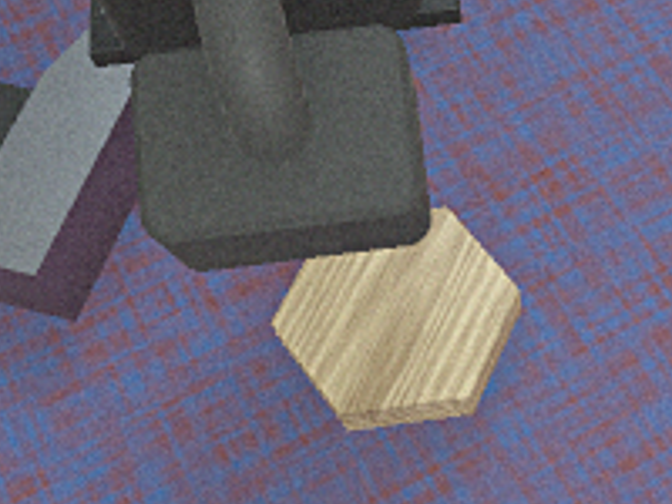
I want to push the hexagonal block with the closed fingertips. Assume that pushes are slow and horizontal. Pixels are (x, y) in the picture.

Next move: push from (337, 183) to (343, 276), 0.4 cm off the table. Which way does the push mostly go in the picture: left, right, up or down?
down

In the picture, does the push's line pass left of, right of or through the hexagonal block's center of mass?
Left of it

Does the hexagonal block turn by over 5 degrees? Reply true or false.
true
